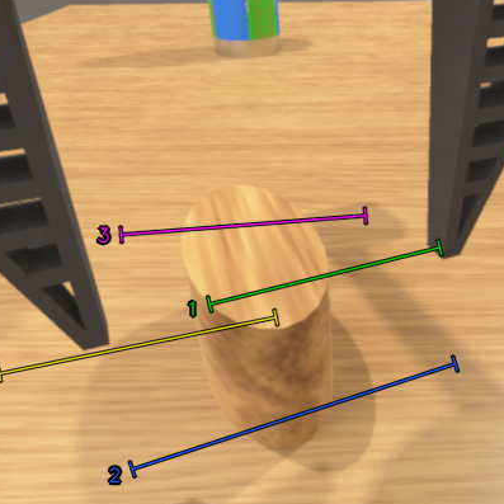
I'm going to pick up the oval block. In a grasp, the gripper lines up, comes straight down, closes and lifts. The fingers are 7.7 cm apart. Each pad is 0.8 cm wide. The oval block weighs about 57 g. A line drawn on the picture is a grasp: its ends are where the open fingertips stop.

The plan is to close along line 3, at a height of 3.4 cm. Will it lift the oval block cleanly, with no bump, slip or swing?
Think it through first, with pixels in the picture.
Open fingertips: (121, 234) and (365, 215)
Way in: clear.
The fingers overlap it by 0.6 cm from their tips.
Width at the pads: 3.3 cm
Once gripped, the pads press on it about 15° from head-on.
Weight: about 57 g
Center of mass: (258, 300), 2.3 cm horizontally from the middle of where it's gripped
The pads can hold that.
Answer: Yes.
